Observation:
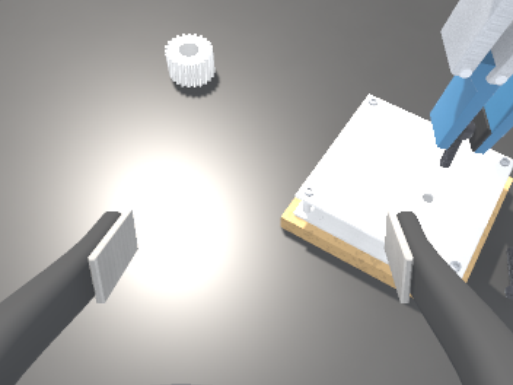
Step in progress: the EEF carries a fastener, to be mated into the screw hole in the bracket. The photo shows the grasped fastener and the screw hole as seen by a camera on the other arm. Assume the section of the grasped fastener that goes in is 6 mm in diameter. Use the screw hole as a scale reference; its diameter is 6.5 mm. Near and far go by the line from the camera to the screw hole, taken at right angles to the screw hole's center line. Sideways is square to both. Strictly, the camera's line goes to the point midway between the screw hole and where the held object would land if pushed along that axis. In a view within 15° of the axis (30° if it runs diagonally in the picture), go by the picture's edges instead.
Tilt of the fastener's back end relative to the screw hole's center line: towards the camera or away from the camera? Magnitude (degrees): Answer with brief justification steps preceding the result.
Leading end at [444, 164]
10 mm back along its center line: [450, 151]
If it were straight, that would be at [450, 151]
The difference has a component of 0.0 px towards the camera
At about 1.53 px/mm, that's 0.0 / 1.53 = 0.0 mm
Its back end leans asin(0.0 / 10) = 0° that way
So: 0°
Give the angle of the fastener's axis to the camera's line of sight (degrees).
42°
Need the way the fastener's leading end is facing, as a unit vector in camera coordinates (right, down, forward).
[-0.07, 0.52, 0.85]
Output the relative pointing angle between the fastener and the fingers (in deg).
12°
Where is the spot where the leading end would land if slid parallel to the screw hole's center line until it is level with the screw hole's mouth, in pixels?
[429, 195]
